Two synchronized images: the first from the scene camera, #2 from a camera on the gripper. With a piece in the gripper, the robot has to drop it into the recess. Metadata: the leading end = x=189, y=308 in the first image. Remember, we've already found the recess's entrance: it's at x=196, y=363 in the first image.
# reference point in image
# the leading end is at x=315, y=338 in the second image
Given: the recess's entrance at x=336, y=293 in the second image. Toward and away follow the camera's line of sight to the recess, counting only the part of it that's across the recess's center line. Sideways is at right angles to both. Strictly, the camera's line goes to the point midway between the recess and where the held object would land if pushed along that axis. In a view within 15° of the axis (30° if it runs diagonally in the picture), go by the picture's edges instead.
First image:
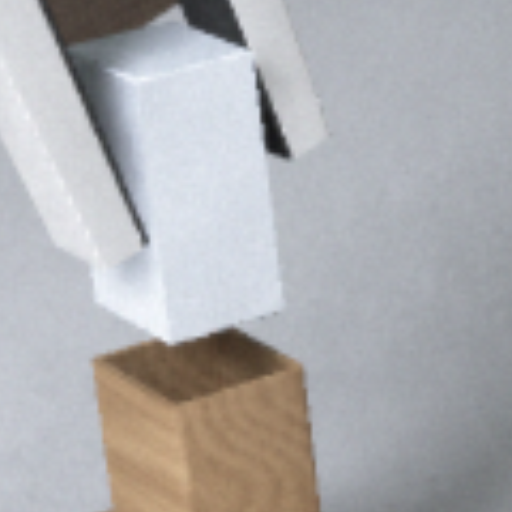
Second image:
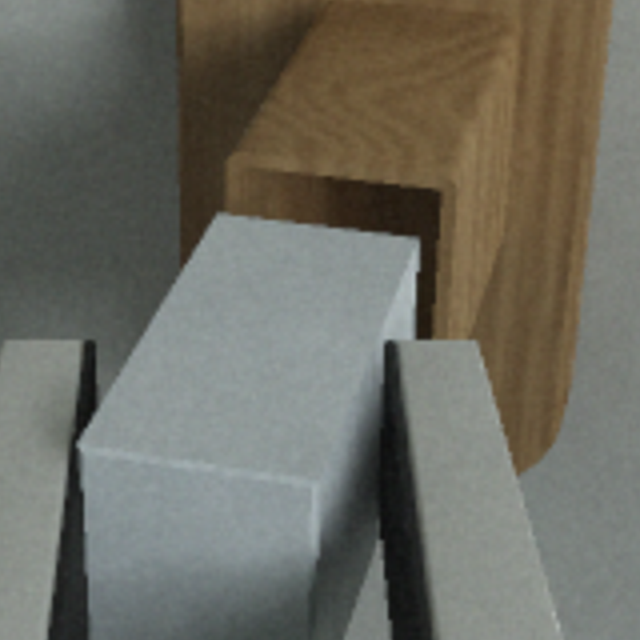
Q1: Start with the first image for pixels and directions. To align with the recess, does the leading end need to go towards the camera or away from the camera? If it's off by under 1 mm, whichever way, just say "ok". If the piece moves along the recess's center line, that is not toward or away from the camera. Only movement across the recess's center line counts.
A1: ok
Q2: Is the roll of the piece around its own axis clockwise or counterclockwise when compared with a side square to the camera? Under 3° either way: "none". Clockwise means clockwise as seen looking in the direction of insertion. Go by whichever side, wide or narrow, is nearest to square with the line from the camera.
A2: Counterclockwise
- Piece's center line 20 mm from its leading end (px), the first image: x=170, y=161
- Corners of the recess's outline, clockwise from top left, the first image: x=100, y=359, x=214, y=323, x=294, y=367, x=177, y=405
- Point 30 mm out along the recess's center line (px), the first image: x=167, y=143
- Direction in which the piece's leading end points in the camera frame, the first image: [0.08, 0.95, 0.30]
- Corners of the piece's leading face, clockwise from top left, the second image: x=218, y=211, x=419, y=236, x=407, y=459, x=219, y=431
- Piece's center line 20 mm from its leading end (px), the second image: x=252, y=472
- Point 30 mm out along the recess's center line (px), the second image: x=245, y=489
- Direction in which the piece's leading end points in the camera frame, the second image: [0.26, -0.52, 0.82]
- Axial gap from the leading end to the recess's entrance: 7.6 mm
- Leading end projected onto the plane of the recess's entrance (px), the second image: x=335, y=294
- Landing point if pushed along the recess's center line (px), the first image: x=196, y=362
